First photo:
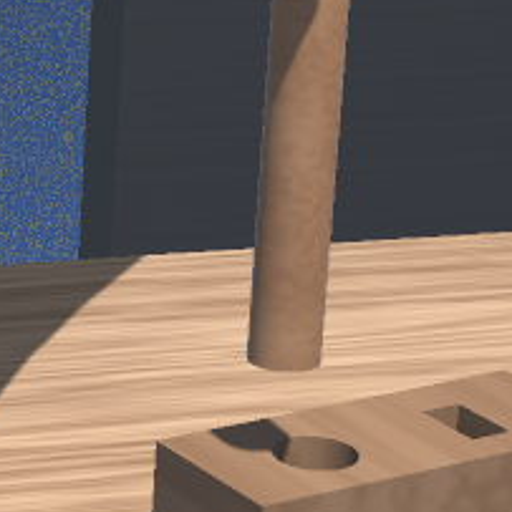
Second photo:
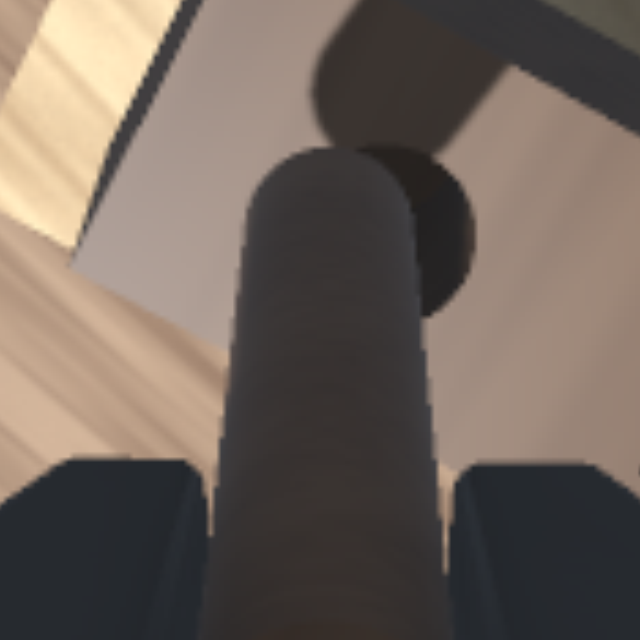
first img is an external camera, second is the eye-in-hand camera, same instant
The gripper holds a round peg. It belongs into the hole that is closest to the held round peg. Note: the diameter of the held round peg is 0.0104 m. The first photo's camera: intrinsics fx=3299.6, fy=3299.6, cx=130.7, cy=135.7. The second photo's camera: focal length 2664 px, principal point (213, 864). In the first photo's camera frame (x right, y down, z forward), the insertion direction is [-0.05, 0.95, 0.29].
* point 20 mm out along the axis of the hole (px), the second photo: (386, 327)
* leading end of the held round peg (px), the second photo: (328, 231)
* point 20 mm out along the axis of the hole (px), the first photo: (325, 320)
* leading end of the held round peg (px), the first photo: (283, 359)
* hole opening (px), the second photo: (382, 238)
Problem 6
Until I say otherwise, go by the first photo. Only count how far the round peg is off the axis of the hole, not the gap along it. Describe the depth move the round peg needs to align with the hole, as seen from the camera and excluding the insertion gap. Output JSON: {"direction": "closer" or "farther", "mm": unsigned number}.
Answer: {"direction": "farther", "mm": 1.5}
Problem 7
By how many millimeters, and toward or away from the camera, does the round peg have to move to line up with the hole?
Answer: 1.5 mm away from the camera.
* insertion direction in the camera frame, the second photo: [0.04, -0.47, 0.88]
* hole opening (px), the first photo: (315, 453)
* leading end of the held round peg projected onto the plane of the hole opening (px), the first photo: (276, 454)
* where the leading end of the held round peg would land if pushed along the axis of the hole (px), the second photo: (329, 174)
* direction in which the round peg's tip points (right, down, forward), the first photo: [-0.06, 0.96, 0.29]
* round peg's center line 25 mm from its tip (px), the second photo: (327, 355)
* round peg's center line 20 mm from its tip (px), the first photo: (293, 223)
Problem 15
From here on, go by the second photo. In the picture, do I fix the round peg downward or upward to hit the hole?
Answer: Fix it downward in the picture.
